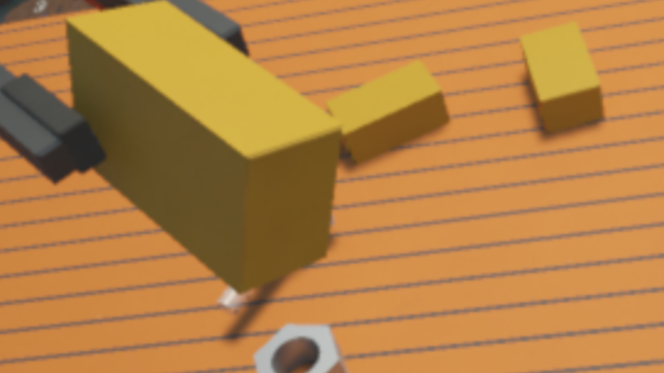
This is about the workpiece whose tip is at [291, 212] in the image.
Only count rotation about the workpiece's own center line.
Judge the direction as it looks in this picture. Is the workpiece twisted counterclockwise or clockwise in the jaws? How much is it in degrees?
Clockwise, 21°
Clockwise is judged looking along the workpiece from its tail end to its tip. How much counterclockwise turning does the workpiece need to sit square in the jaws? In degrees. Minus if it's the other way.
-21
